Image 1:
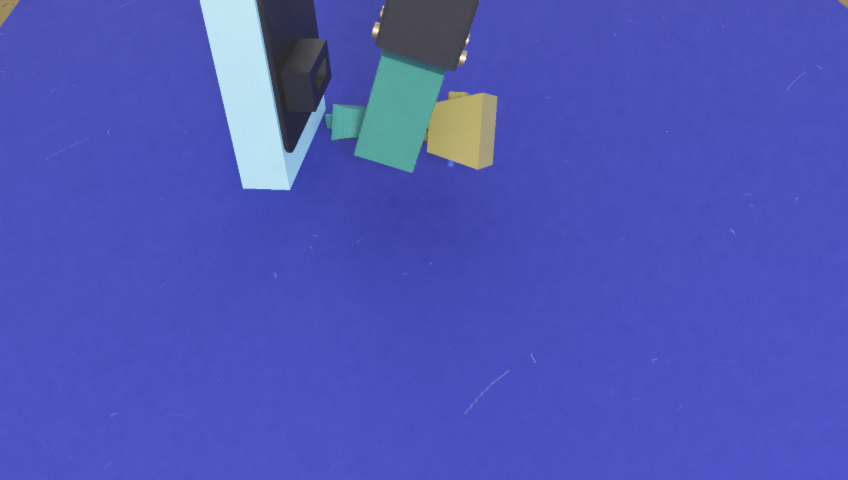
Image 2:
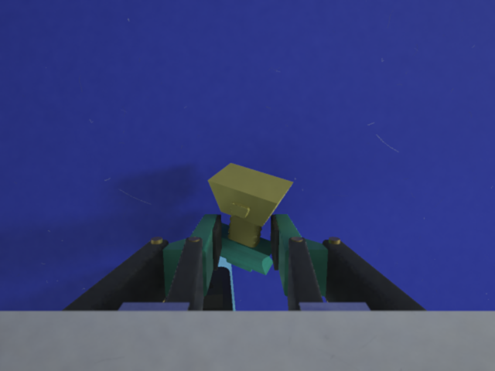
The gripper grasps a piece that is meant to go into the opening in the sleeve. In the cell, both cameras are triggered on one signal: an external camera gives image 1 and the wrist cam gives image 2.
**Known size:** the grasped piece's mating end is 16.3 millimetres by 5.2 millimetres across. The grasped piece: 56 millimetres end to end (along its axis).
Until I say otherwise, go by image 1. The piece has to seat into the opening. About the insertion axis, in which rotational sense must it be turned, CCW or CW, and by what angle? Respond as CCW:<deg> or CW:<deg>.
CCW:30.9
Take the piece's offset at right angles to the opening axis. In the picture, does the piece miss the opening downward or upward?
It misses downward in the picture.
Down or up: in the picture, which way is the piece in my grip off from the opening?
down
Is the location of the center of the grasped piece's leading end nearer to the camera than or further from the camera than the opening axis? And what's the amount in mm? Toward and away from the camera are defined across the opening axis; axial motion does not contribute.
nearer, 18 mm
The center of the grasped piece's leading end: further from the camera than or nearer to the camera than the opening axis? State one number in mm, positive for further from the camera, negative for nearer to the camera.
-18
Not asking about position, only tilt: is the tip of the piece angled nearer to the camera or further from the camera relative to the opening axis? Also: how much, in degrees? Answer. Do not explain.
further, 3.7 deg
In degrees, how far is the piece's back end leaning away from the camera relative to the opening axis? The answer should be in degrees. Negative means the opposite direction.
-3.7
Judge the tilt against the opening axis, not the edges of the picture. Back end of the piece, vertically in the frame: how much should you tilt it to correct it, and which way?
2.0°, up
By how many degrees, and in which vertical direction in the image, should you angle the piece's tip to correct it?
2.0° down
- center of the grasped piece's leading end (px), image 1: [332, 121]
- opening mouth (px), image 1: [321, 74]
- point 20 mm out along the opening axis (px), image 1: [373, 75]
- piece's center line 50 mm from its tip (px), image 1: [472, 130]
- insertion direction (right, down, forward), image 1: [-0.99, -0.04, 0.14]
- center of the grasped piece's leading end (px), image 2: [240, 264]
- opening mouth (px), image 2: [198, 284]
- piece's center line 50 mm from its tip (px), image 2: [250, 190]
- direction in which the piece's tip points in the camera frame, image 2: [-0.12, 0.87, 0.49]
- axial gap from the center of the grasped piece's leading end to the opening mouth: 9 mm
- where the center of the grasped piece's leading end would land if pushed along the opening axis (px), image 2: [239, 275]
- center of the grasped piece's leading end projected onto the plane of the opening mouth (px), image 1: [307, 120]
